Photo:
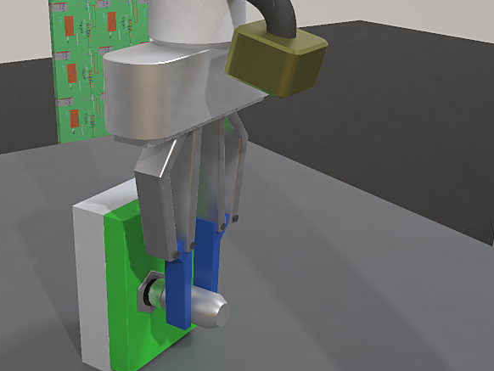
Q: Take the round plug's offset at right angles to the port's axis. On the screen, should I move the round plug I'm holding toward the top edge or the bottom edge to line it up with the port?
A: bottom

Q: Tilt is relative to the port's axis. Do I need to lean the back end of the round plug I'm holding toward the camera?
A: No.

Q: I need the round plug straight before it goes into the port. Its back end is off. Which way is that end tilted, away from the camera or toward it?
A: Toward the camera.
